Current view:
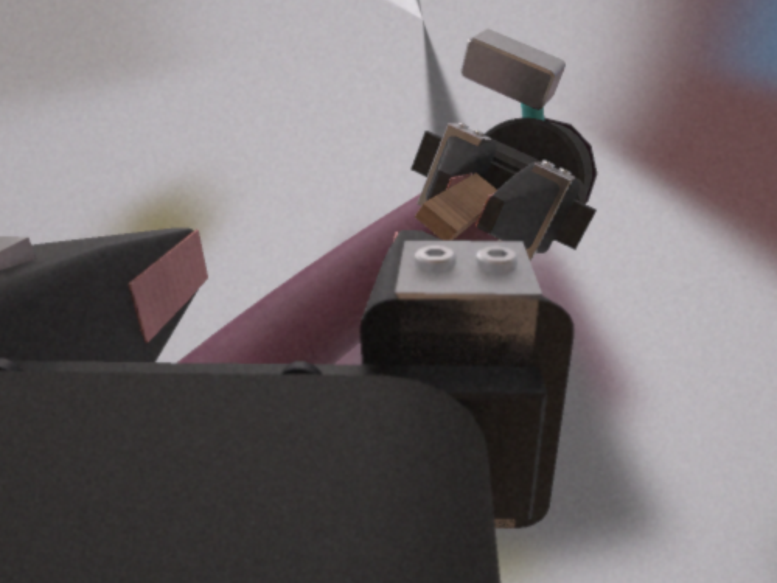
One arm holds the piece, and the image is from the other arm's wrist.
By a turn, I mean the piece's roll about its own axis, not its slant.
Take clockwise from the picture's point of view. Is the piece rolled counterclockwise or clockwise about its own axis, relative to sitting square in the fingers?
clockwise

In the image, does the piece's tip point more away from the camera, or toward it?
toward

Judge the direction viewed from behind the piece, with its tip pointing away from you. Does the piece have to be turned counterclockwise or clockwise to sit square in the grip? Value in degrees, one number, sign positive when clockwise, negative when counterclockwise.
14
